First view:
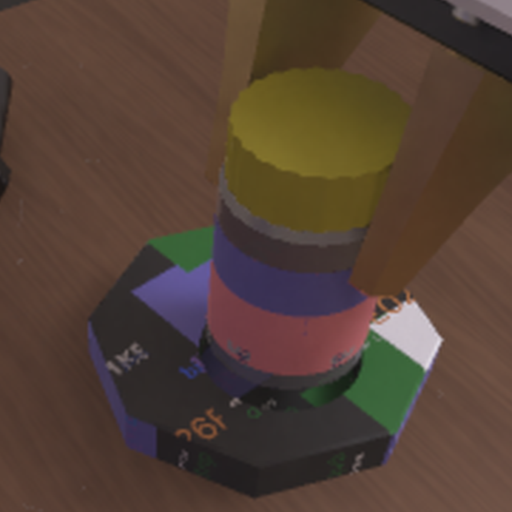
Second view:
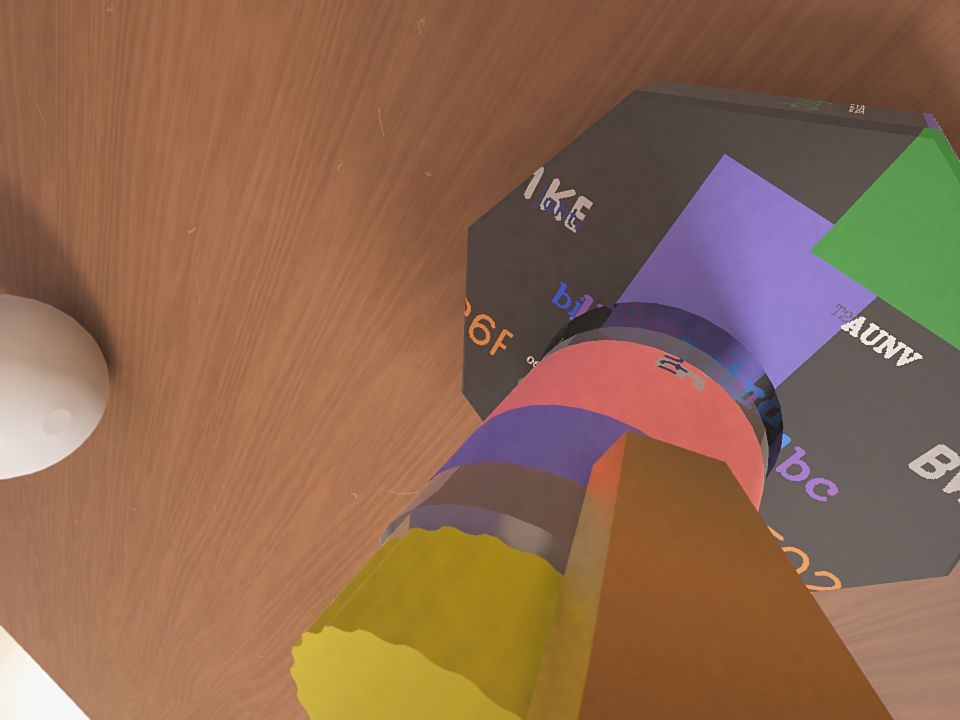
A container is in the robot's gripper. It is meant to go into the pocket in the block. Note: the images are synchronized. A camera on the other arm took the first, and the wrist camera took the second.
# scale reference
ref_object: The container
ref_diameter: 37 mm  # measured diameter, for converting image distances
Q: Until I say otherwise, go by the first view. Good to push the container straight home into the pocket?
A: Yes. It's lined up and straight, so push it straight in.
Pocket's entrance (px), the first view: [280, 349]
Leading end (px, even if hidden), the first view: [283, 336]
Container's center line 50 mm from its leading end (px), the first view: [317, 148]
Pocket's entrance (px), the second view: [646, 415]
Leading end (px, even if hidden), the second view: [639, 430]
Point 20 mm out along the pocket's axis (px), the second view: [604, 492]
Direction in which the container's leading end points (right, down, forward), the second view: [0.49, -0.45, 0.74]
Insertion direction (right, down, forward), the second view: [0.49, -0.45, 0.74]
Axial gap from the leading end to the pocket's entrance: 4.1 mm
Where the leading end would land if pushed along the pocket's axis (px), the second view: [646, 416]
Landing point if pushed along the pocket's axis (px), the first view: [281, 349]
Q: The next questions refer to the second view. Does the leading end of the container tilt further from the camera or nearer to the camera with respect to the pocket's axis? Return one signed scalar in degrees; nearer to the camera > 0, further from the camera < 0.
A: 0
